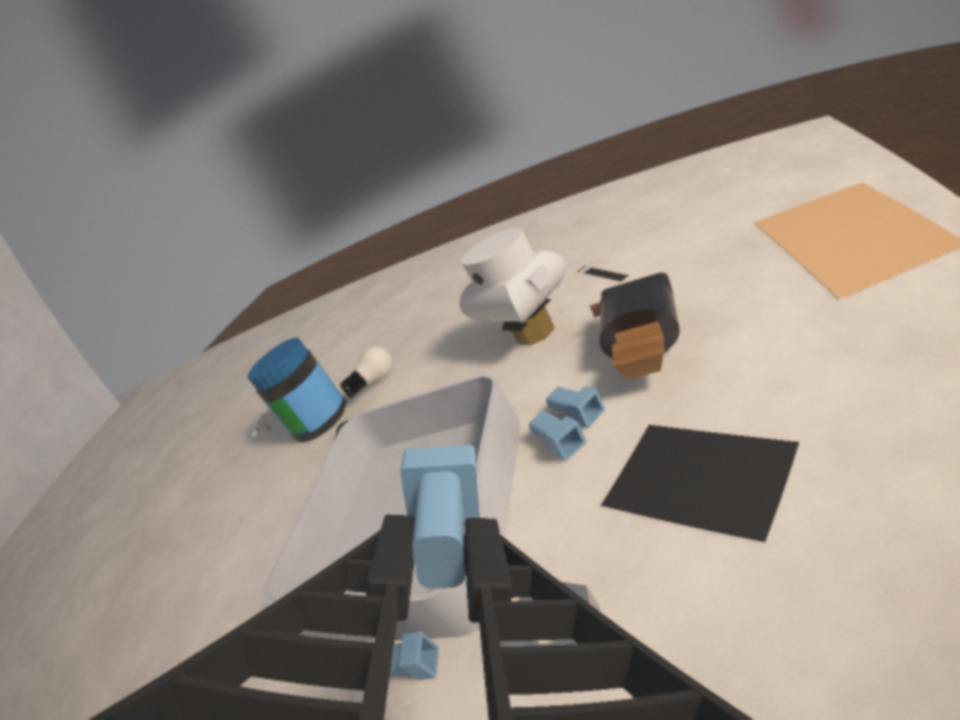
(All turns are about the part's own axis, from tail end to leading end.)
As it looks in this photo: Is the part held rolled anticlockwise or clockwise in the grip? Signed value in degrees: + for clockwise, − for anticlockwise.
-7

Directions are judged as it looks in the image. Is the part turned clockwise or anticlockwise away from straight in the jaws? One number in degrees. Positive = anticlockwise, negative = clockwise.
+7

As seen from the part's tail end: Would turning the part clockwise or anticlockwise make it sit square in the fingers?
clockwise

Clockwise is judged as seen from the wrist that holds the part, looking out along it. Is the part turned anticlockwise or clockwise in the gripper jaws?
anticlockwise
